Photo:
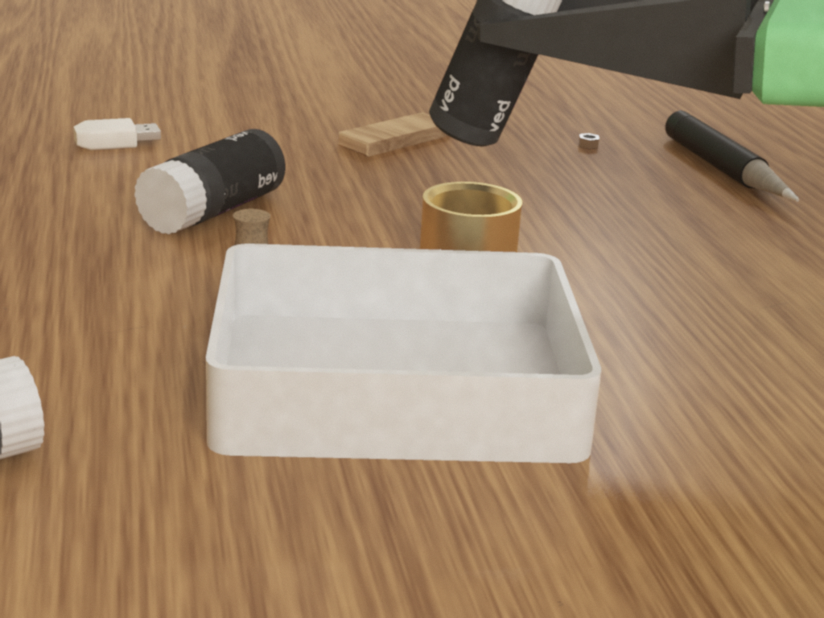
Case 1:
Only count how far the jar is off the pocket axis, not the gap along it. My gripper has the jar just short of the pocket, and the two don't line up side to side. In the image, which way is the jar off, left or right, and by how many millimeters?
Left, 6.2 mm

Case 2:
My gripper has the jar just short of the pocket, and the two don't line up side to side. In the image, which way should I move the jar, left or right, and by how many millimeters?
Right, 6.2 mm

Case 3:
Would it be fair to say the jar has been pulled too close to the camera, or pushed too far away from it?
pushed

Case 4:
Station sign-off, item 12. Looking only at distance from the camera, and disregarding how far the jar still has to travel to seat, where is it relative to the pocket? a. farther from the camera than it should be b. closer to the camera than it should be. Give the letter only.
a

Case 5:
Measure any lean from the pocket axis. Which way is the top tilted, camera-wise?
Toward the camera.

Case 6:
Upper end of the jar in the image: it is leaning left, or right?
right

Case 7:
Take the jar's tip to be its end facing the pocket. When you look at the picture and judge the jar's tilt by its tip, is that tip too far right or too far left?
The tip is too far left.
